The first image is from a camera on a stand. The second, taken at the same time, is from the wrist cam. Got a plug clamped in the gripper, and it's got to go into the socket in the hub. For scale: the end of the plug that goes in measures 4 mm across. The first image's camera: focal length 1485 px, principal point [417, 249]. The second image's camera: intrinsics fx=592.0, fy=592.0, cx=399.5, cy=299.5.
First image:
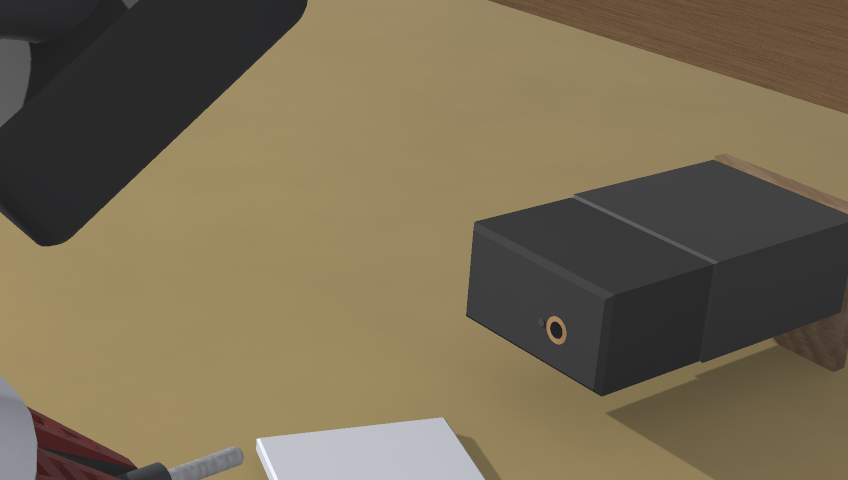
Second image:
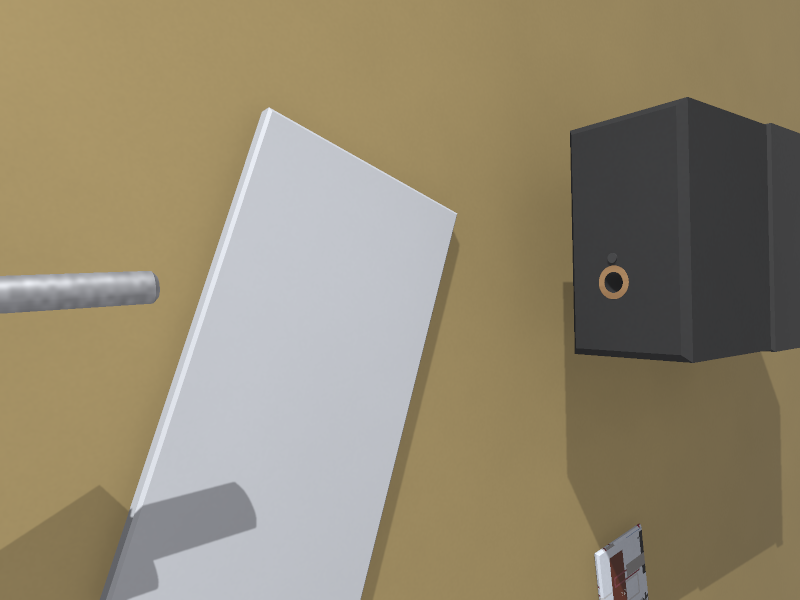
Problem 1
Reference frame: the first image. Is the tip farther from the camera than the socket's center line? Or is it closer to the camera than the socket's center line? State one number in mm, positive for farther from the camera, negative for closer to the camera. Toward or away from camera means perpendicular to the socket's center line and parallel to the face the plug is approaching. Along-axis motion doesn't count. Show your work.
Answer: The first image: tip at [239, 454], socket at [556, 330]
The second image: tip at [156, 286], socket at [613, 282]
Let g be the gap along the axis, d the offset away from the first image's camera, and s the offset downward in the first image
s ≈ 4.4 mm
In the first image it looks 68.3 mm out along the axis: 0.76 g + 0.65 d - 0.01 s = 68.3
In the second image it looks 0.2 mm across the axis (down is positive): -0.8 d + 0.6 s = 0.2
Solving: g = 87.3 mm, d = 3.0 mm
So: 3.0
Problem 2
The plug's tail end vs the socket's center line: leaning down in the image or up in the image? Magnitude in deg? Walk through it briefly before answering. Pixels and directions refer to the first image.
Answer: Tip at [239, 454]
10 mm back along its center line: [197, 469]
If it were straight, that would be at [196, 468]
The difference has a component of 1.2 px down in the image
At about 5.08 px/mm, that's 1.2 / 5.08 = 0.2 mm
Its tail end leans asin(0.2 / 10) = 1° that way, so its tip points up in the image
So: Down, 1°
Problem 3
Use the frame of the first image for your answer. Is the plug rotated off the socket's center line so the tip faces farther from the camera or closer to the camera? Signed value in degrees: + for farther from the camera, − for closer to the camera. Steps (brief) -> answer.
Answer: If it were straight, the plug would be seen about 63° from end-on
It's seen about 61° from end-on
Its tail end leans 63 - 61 = 2° closer to the camera, so its tip points farther from the camera
So: 2
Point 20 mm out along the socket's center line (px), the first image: [492, 350]
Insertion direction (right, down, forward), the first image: [0.78, -0.20, 0.59]
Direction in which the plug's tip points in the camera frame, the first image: [0.76, -0.21, 0.62]
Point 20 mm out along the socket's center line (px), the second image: [549, 282]
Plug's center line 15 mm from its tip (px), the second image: [10, 294]
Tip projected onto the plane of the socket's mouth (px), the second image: [590, 283]
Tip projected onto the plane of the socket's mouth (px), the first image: [554, 350]
